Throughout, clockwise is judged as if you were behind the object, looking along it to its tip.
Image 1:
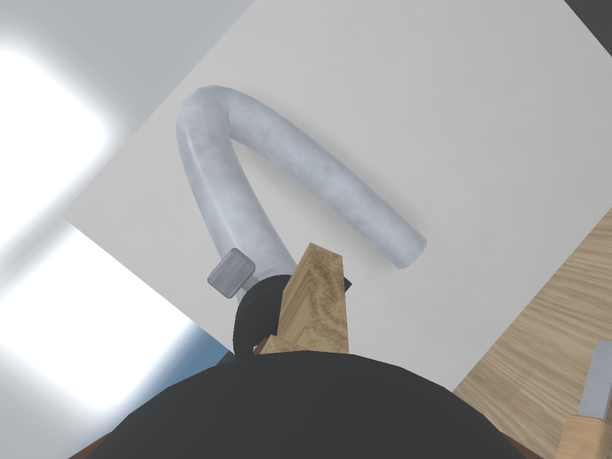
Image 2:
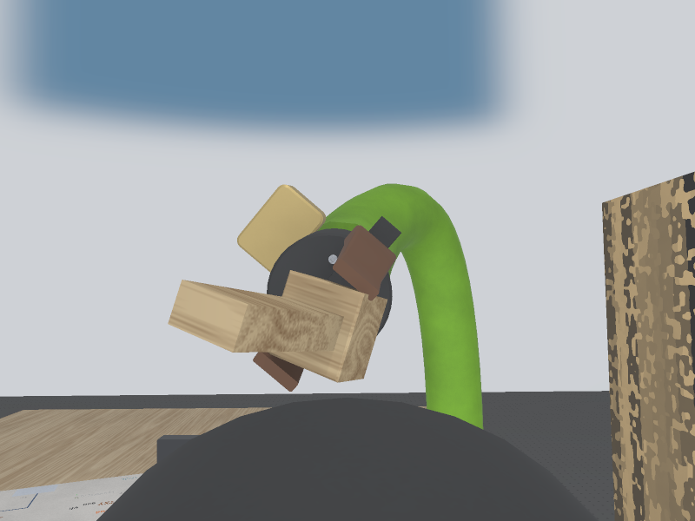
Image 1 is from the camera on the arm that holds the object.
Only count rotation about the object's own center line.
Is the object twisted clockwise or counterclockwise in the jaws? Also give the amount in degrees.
25° clockwise

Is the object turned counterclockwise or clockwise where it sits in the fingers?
Clockwise

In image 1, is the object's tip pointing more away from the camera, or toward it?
Away
